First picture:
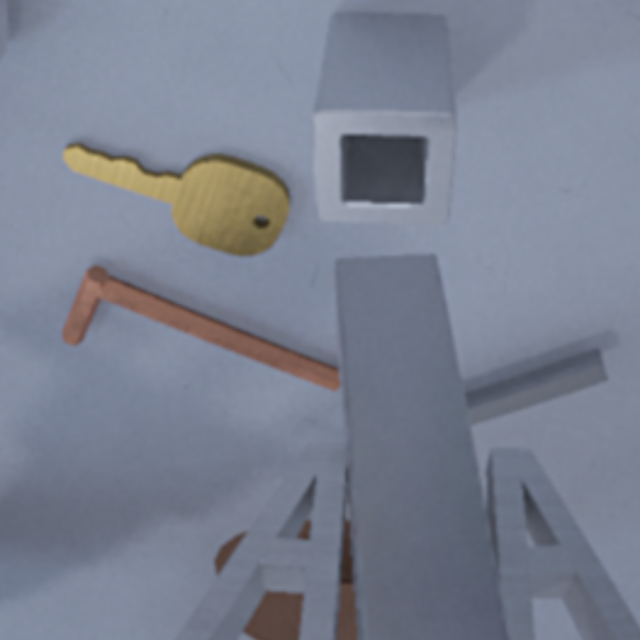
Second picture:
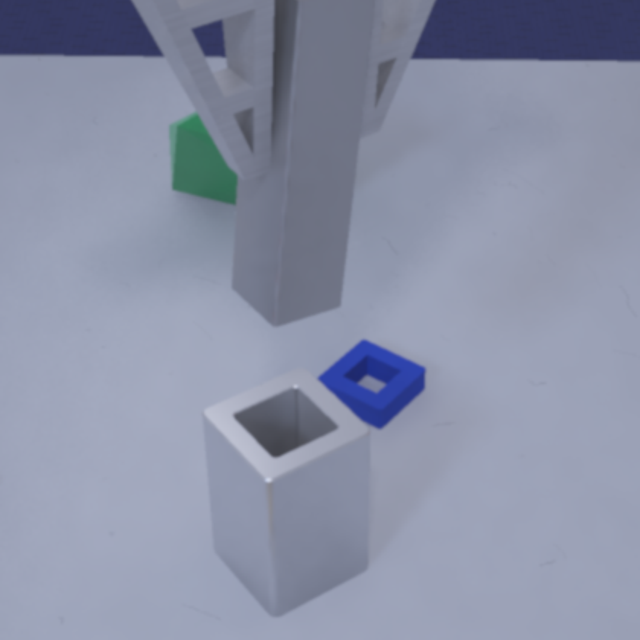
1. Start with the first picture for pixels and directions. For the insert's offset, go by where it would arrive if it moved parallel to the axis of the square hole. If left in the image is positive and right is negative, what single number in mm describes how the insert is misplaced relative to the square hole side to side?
-1 mm
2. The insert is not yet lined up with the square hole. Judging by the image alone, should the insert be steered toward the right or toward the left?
Toward the left
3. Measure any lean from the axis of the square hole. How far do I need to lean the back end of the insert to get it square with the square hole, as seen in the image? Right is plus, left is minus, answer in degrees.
-6.8°
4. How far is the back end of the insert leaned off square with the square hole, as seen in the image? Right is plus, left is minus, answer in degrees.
6.8°
